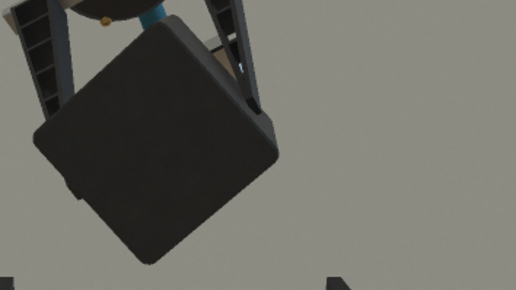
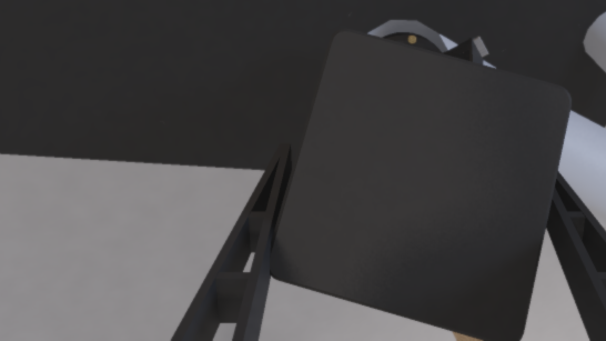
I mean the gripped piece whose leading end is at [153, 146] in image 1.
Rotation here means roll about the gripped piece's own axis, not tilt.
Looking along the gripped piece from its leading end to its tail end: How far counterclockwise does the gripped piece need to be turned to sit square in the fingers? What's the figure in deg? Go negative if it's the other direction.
-15
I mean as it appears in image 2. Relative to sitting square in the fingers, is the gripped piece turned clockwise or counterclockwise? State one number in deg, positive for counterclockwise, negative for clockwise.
-15
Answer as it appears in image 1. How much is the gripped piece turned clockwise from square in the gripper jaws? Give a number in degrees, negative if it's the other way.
-15
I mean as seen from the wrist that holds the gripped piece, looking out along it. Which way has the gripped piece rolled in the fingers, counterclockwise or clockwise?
Clockwise
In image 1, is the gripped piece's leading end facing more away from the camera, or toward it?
Toward
